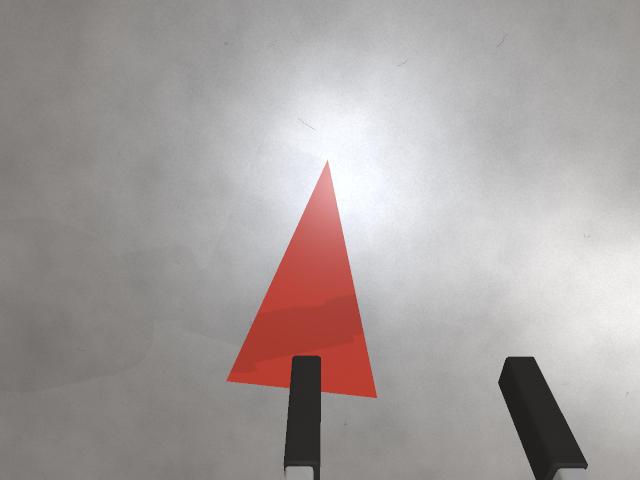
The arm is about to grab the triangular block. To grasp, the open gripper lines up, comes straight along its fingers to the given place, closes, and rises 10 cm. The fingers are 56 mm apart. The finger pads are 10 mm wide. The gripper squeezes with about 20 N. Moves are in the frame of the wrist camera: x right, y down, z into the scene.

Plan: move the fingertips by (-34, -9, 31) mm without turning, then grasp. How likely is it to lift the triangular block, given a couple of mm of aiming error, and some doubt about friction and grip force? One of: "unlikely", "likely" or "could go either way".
could go either way

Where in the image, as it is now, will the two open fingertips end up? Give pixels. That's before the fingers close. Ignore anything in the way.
(232, 321) and (380, 322)

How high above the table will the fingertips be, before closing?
38 mm
